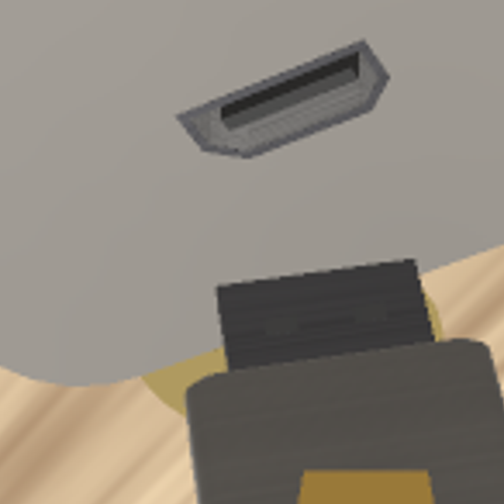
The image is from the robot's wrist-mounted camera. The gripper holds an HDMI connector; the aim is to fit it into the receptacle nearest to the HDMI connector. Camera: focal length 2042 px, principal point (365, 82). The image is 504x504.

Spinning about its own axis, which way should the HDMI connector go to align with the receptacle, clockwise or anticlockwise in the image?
It should go anticlockwise.

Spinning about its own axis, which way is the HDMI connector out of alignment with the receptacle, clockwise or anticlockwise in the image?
It's out clockwise.

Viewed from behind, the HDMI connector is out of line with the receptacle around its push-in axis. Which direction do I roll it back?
Counterclockwise

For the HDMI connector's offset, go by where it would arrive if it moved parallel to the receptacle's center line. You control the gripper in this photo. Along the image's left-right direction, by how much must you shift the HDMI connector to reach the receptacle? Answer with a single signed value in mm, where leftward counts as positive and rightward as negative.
+1.9 mm

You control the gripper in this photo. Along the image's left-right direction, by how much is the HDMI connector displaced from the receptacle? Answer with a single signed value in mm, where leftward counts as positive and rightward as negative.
-1.9 mm

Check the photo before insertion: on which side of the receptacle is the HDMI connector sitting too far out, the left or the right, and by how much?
The right, 1.9 mm

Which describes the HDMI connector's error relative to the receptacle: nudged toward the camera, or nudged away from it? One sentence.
It's nudged away from the camera.

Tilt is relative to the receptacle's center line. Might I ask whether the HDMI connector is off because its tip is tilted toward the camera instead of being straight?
Yes

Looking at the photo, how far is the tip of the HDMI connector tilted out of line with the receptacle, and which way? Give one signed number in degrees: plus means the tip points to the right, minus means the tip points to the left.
-9°

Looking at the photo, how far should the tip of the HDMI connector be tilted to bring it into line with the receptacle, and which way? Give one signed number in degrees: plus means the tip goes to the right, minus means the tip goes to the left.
9°
